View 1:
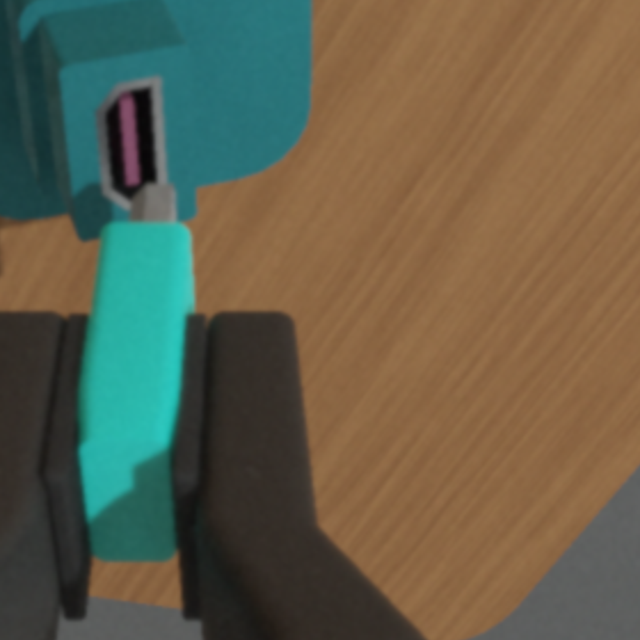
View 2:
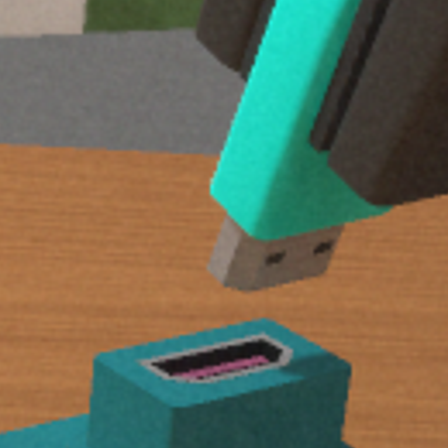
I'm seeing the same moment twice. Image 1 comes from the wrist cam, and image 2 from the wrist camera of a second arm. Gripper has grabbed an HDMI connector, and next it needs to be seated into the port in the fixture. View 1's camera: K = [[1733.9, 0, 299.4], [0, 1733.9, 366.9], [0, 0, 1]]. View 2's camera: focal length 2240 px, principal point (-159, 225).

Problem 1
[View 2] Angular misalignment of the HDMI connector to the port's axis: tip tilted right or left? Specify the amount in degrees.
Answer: 11° left
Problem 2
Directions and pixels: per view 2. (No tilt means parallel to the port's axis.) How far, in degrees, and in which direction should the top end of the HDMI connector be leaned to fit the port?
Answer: 11° to the left
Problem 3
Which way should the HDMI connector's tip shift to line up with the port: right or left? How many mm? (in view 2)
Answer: 3.9 mm left
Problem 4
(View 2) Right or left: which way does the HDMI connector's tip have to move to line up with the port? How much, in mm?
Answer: 3.9 mm left
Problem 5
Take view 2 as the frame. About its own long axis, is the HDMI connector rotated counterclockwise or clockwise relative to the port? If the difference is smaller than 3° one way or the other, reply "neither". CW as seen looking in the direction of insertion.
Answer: neither
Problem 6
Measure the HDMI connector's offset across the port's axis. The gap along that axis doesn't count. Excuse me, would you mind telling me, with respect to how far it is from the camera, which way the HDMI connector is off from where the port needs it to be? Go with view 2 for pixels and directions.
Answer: Too far from the camera
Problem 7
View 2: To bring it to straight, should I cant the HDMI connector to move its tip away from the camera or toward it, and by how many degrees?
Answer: Tip toward the camera, 15°
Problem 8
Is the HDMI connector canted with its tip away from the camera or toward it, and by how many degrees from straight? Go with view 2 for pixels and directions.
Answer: Tip away from the camera, 15°
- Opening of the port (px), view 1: (131, 147)
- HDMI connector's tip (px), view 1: (155, 235)
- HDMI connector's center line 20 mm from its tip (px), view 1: (143, 362)
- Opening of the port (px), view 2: (223, 360)
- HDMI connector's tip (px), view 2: (273, 271)
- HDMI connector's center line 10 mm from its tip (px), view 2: (303, 194)
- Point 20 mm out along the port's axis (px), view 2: (245, 176)
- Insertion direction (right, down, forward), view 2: [-0.04, 0.93, 0.36]
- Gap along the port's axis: 9.0 mm
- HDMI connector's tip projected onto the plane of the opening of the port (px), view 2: (263, 352)
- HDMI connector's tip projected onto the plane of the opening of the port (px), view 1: (134, 185)
